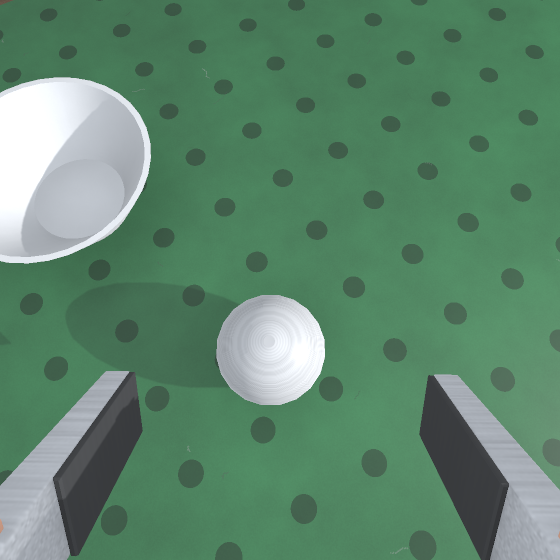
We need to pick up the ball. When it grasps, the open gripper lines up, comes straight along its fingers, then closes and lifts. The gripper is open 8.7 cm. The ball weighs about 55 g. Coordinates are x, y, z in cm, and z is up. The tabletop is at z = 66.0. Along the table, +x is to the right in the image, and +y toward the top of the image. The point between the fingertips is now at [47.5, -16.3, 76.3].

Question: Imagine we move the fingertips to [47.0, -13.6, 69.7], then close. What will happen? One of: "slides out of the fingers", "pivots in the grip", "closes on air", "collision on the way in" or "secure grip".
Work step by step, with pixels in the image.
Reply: Open fingertips: [183, 340] and [357, 342]
Their height above the table: 3.7 cm
Way in: clear.
The fingers overlap it by 2.2 cm from their tips.
Width at the pads: 5.4 cm
Once gripped, the pads press on it about 15° from head-on.
Weight: about 55 g
Center of mass: [270, 348]
The pads can hold that.
Answer: secure grip

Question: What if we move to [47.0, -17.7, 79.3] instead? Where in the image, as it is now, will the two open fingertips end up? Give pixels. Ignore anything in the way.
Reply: [57, 470] and [454, 475]

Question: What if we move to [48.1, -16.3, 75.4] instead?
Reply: [167, 401] and [431, 404]

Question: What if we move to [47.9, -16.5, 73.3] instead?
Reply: [177, 404] and [404, 407]

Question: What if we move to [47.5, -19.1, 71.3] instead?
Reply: [176, 469] and [386, 472]

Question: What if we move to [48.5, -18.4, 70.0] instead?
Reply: [206, 447] and [397, 450]

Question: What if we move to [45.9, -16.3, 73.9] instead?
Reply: [120, 400] and [355, 402]

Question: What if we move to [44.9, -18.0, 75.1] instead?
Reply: [65, 455] and [333, 459]

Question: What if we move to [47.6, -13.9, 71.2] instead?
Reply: [186, 343] and [376, 345]
